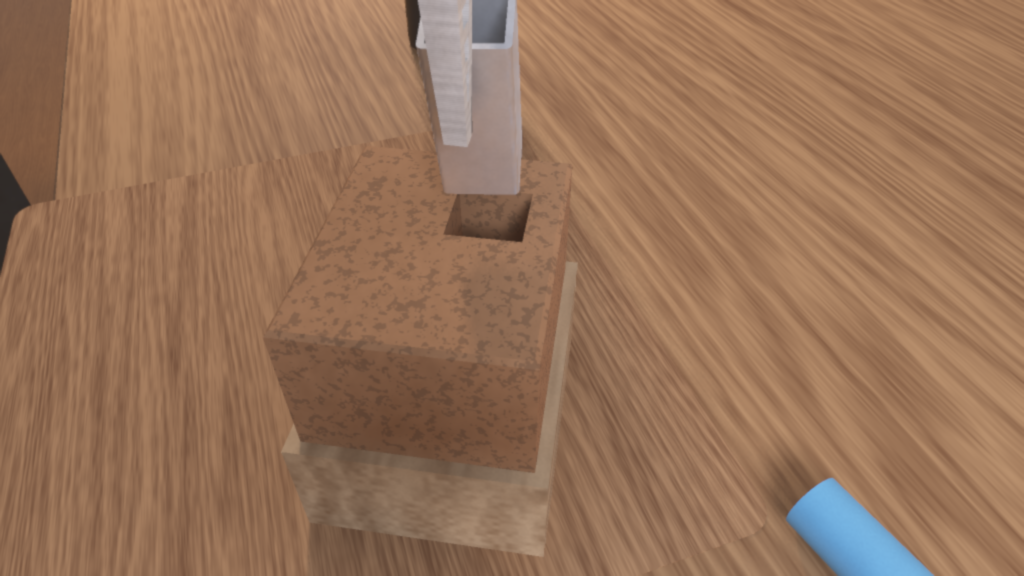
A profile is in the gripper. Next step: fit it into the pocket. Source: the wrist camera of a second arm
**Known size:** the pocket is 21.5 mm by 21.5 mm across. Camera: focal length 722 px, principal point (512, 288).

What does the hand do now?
Tilt the profile's rear end 3 deg to the right and 14 deg away from the viewer, pivoting on its tip. Turn it 5 deg clockwise, as seen from its rear end. Move the profile 1.2 mm to the right and 4.4 mm toward the viewer. Then slide it straight in.
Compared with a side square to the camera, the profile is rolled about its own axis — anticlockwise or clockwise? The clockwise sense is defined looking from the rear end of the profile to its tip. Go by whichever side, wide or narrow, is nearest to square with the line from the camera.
Clockwise
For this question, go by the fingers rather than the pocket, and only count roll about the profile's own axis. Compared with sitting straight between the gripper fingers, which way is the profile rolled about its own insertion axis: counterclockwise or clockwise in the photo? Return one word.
counterclockwise
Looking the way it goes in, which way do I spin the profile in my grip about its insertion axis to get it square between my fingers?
Clockwise
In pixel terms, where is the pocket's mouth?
(489, 213)
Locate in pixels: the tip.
(483, 164)
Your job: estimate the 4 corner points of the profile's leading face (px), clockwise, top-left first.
(450, 136), (522, 137), (519, 194), (442, 193)
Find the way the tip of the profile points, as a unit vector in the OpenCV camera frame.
[0.04, 0.52, 0.85]
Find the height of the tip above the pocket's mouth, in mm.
13.2 mm
